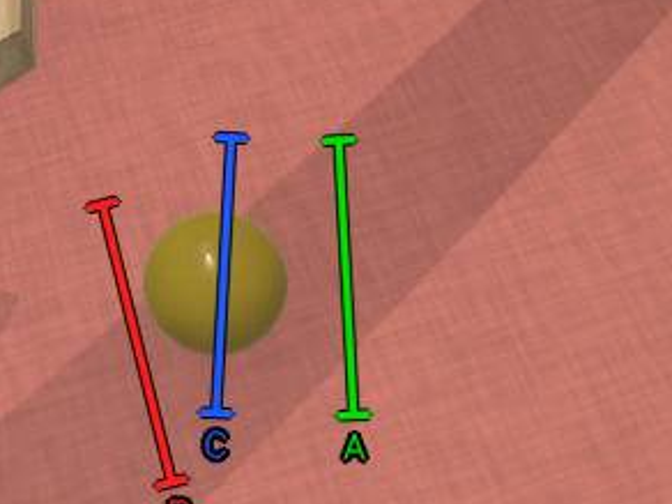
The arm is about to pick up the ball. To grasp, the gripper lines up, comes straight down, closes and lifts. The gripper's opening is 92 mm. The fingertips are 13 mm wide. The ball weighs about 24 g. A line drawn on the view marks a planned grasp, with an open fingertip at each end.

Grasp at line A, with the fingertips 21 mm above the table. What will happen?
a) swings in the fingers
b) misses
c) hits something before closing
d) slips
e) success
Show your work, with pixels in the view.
Open fingertips: (338, 140) and (353, 415)
Way in: clear.
Between the pads: nothing. They close 11 mm to the side of it.
Answer: b
